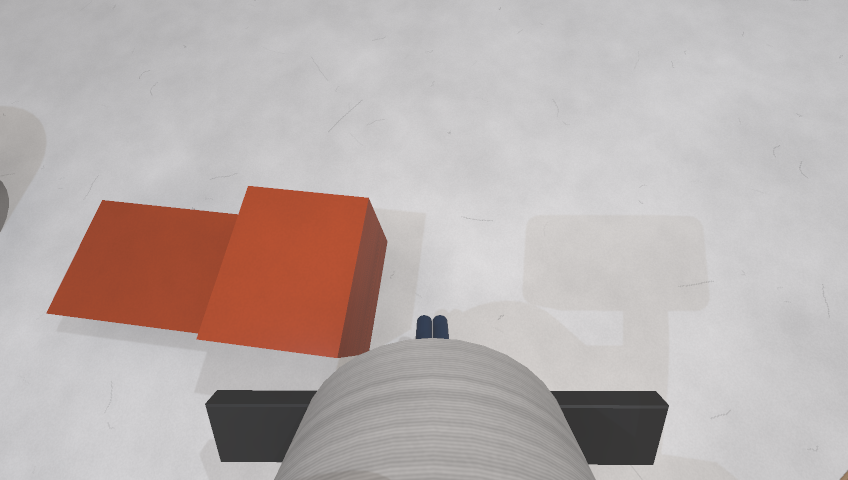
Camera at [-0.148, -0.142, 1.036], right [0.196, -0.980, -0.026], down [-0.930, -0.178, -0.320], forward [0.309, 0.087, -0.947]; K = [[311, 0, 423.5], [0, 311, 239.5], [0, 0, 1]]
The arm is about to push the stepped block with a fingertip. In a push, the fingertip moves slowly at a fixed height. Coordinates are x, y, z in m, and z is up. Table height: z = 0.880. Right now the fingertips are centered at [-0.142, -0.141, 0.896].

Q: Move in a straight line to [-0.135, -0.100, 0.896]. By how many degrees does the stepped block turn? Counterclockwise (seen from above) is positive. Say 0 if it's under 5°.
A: 0
